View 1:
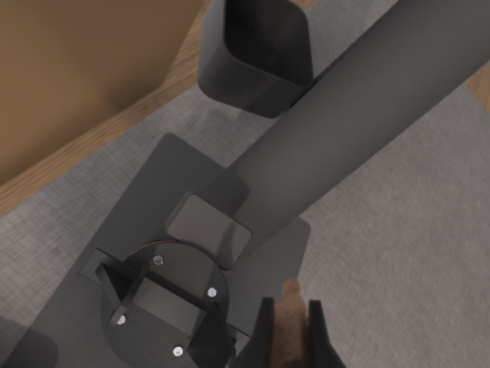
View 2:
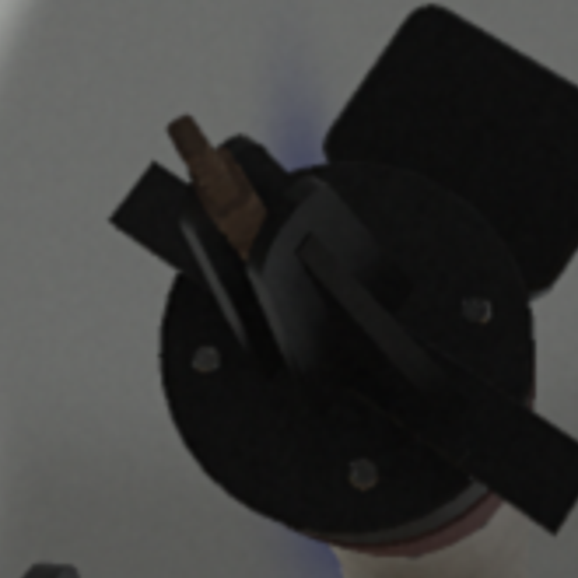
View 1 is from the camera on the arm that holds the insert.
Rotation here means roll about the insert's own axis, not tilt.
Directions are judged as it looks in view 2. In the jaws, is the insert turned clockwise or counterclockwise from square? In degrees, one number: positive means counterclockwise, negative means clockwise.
-27
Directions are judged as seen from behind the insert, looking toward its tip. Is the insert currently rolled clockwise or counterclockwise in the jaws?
Counterclockwise
